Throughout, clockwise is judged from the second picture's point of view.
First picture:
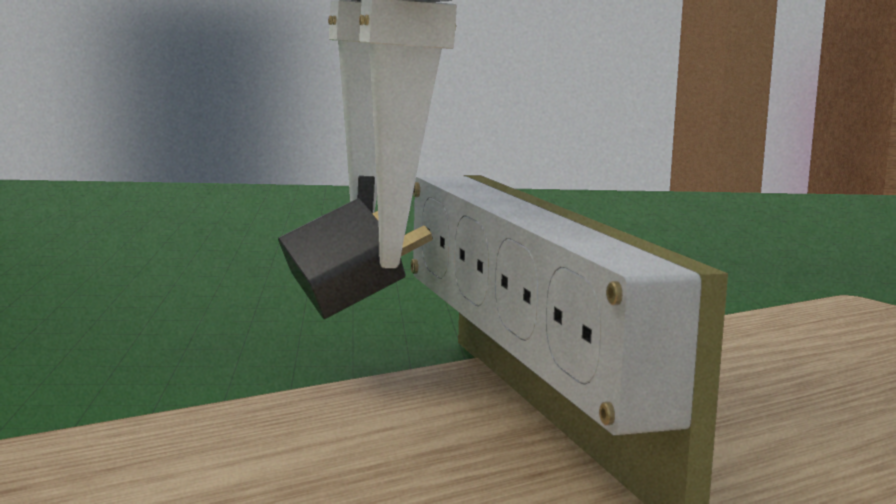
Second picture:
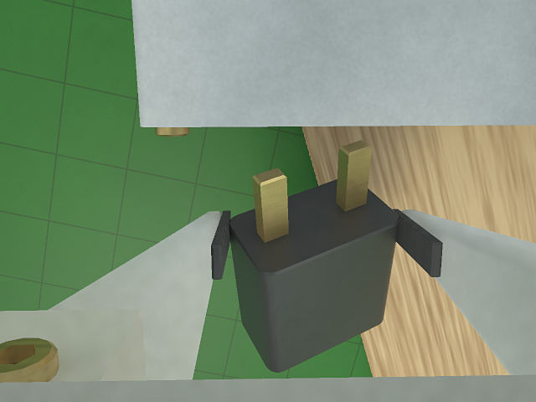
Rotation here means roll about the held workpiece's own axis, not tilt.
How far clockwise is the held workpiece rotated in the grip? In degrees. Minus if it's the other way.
-25.6

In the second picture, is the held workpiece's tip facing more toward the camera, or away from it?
Toward
